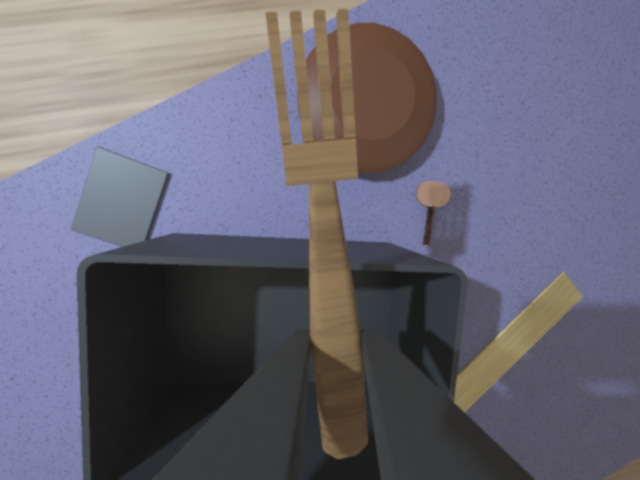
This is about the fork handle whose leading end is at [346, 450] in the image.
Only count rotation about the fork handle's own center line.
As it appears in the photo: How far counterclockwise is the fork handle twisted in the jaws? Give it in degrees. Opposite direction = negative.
11
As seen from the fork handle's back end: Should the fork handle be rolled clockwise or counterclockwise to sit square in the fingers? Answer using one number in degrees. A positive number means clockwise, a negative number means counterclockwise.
11
